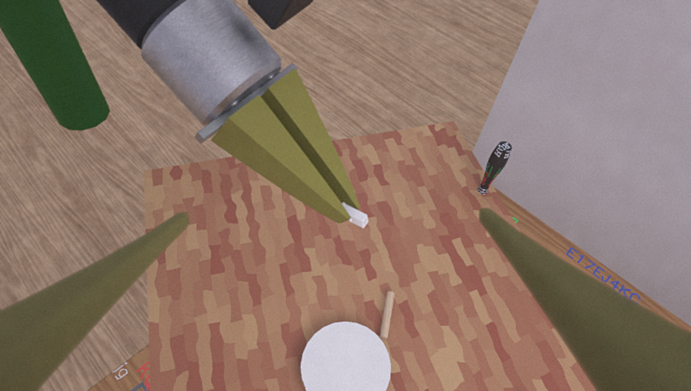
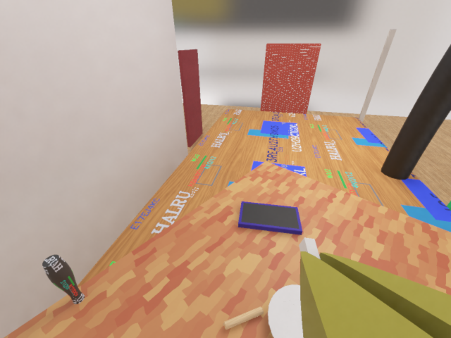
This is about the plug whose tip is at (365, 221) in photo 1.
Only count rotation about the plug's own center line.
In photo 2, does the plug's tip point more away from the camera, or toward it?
away
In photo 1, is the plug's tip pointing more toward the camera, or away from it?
toward
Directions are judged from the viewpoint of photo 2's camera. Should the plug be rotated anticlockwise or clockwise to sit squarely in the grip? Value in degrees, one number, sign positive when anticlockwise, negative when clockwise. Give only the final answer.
8
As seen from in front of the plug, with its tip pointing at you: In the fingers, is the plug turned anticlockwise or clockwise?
anticlockwise
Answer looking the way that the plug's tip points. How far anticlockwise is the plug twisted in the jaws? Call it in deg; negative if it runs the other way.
-8
